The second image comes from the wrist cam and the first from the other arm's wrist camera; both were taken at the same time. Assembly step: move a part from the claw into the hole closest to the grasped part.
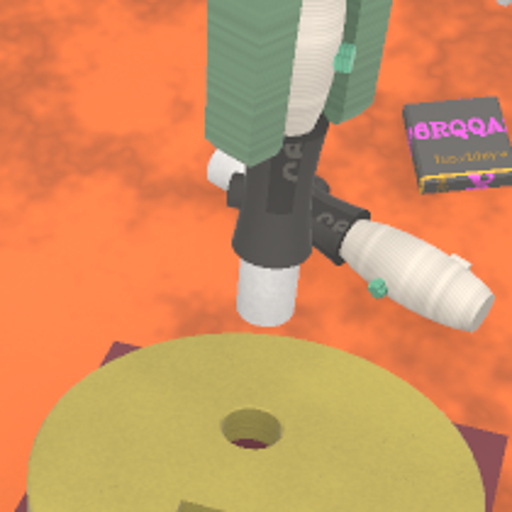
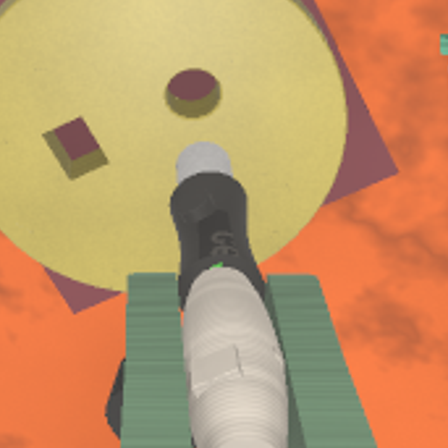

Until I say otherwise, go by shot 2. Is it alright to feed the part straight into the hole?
Yes. It's lined up and straight, so push it straight in.
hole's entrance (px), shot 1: (251, 426)
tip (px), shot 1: (264, 309)
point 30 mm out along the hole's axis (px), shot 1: (269, 266)
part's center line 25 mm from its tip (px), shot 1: (281, 156)
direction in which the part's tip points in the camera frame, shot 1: [-0.07, 0.73, 0.68]
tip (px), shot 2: (203, 164)
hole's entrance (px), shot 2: (193, 94)
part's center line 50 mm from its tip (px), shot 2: (237, 410)
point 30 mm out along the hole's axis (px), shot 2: (206, 191)
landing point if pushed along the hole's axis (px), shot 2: (193, 94)
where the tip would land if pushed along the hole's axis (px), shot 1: (251, 426)
